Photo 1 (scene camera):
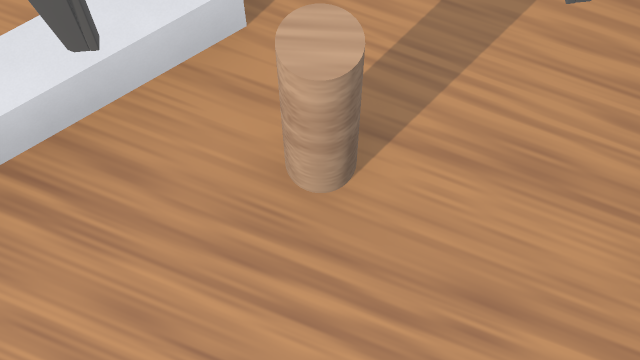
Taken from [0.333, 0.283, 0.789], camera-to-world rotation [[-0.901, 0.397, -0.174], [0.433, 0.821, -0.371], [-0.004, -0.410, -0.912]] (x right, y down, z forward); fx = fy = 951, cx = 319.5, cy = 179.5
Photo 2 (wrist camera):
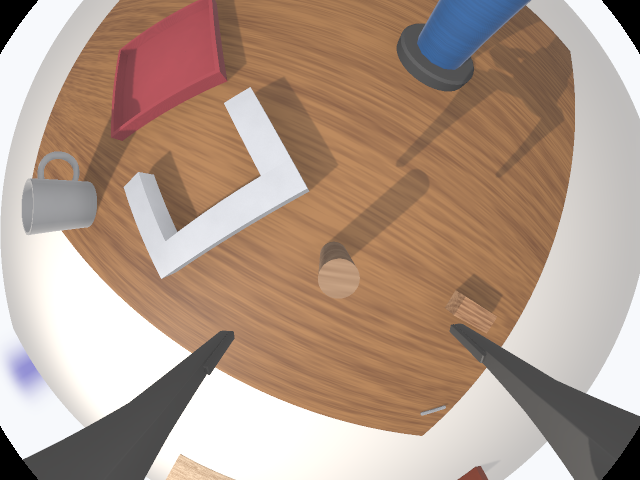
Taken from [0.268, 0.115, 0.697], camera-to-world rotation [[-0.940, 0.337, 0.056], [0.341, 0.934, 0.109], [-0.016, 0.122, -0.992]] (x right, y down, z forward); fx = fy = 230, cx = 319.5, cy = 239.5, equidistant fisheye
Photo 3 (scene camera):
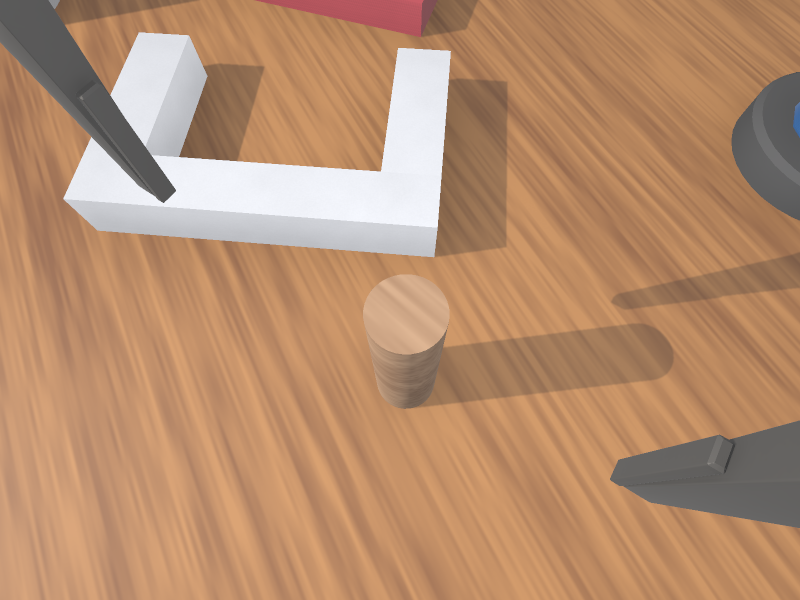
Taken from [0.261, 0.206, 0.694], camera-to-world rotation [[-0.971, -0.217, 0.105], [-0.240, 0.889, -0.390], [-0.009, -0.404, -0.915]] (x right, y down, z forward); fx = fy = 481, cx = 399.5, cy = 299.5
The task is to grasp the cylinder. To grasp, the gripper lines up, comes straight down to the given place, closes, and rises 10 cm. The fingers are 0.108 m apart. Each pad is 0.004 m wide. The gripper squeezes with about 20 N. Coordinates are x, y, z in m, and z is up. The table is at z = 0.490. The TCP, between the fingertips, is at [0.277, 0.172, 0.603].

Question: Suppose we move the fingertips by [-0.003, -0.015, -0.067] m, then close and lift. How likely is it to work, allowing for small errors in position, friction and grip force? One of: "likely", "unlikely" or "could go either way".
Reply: likely

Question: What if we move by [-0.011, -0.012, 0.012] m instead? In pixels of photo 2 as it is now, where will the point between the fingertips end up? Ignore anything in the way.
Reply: [367, 321]

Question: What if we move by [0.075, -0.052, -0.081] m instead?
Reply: [228, 255]
